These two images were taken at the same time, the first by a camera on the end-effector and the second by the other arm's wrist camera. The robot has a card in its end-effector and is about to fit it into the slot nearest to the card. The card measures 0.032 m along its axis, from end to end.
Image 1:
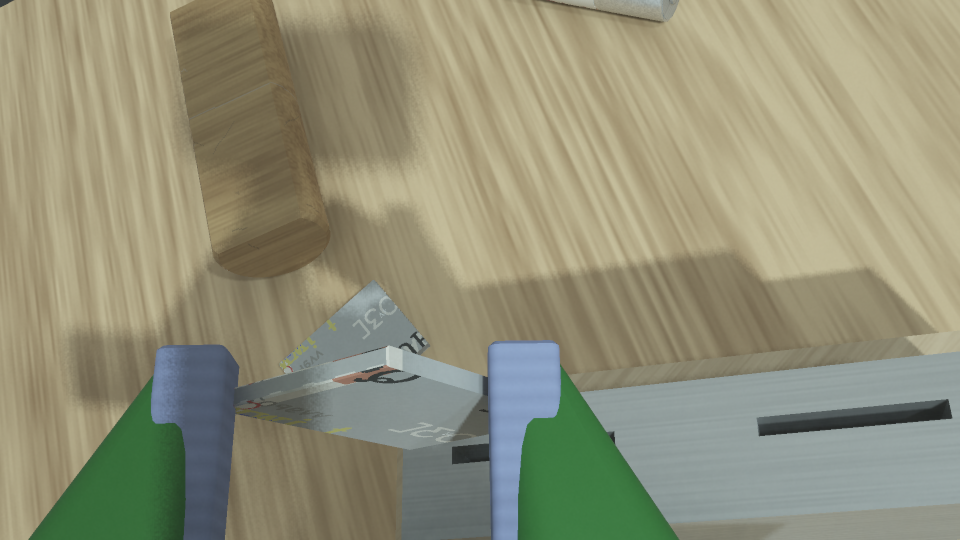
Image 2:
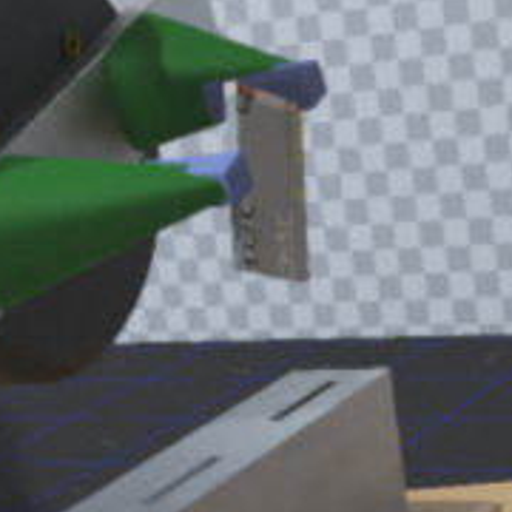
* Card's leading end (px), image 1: (484, 427)
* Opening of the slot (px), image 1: (531, 448)
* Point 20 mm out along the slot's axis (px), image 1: (491, 411)
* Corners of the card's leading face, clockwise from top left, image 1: (410, 434), (565, 402), (566, 419), (410, 450)
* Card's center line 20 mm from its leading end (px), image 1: (377, 400)
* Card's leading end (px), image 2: (272, 275)
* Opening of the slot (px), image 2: (304, 400)
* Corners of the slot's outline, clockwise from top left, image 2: (266, 420), (327, 381), (340, 381), (280, 420)
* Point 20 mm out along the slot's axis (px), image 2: (288, 290)
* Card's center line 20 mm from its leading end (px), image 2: (267, 162)
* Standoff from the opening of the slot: 22.7 mm
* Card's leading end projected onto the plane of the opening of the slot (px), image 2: (290, 400)
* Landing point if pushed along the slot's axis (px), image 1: (531, 467)
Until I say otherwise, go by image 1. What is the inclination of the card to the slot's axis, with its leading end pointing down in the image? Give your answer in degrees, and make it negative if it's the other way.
-4
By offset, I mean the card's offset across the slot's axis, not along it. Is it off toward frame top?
No
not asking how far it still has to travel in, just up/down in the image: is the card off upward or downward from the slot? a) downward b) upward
a
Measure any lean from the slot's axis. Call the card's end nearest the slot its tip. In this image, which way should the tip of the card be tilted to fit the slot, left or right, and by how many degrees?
Left, 19 degrees
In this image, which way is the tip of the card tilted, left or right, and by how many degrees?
Right, 19 degrees
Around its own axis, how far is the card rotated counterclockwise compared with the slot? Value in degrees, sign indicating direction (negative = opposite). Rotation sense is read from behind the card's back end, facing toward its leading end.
0
